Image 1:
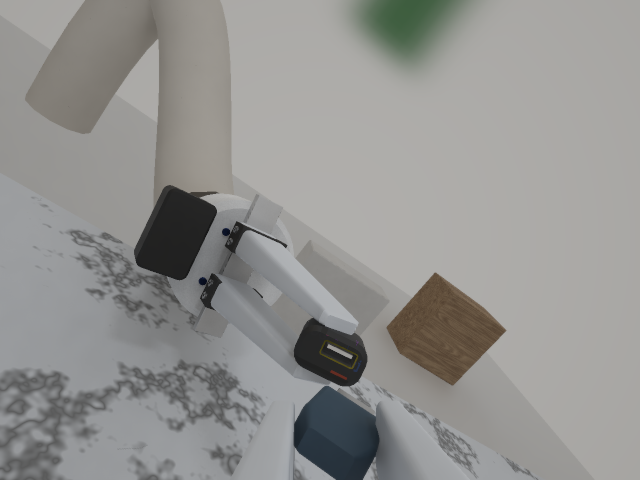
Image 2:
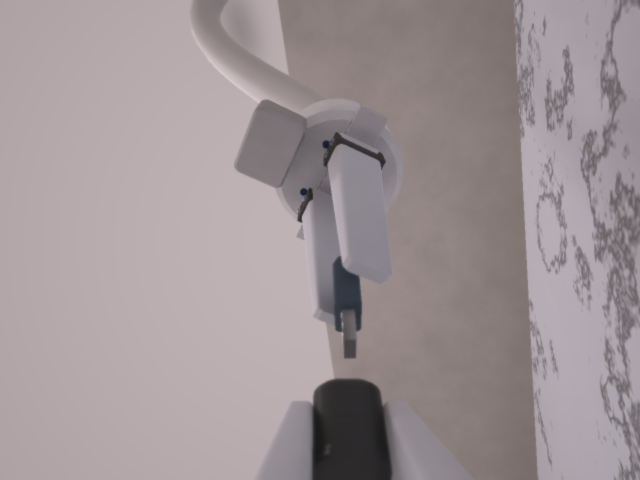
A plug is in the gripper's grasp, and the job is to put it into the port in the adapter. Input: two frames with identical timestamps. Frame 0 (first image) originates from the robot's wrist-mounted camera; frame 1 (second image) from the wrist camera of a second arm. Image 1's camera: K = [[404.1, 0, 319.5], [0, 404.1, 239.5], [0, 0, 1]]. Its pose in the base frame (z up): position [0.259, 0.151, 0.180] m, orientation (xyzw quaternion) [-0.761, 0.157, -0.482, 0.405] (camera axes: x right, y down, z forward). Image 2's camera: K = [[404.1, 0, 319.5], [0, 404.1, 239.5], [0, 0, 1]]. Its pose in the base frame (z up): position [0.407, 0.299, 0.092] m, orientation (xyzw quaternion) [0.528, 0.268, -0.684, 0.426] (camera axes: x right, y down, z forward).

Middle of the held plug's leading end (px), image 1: (353, 405)
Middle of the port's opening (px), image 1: (338, 354)
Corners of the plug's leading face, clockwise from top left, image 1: (339, 387), (375, 410), (367, 424), (332, 401)
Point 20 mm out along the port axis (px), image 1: (339, 370)
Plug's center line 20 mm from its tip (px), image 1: (340, 428)
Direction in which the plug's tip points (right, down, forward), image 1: [0.24, 0.13, 0.96]
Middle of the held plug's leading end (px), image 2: (349, 349)
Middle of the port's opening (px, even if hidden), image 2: (337, 412)
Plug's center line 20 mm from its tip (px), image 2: (346, 300)
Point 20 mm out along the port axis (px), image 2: (334, 353)
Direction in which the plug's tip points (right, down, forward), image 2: [0.00, 0.71, -0.70]
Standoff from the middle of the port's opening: 28 mm
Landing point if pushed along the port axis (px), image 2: (356, 428)
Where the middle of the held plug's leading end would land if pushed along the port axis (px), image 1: (350, 376)
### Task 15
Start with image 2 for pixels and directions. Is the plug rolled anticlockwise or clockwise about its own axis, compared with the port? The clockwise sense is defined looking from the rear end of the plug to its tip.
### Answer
Clockwise
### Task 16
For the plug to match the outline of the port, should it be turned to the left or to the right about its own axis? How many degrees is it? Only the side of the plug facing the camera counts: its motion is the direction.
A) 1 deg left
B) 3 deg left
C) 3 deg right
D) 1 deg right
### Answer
C
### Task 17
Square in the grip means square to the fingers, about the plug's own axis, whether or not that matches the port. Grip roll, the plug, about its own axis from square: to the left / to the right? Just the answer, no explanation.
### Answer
Left
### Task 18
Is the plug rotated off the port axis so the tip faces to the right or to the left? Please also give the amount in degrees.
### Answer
1 deg left
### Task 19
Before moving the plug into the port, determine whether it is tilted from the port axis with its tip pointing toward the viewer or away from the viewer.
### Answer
Away
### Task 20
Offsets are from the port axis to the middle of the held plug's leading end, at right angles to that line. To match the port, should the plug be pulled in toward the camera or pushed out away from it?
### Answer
Pulled in
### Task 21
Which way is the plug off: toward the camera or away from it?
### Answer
Away from the camera, 7 mm.
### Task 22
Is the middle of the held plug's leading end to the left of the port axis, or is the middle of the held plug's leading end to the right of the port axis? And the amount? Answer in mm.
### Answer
5 mm right
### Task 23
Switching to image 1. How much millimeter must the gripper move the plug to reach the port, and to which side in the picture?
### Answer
4 mm to the left
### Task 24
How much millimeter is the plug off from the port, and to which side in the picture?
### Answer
4 mm to the right
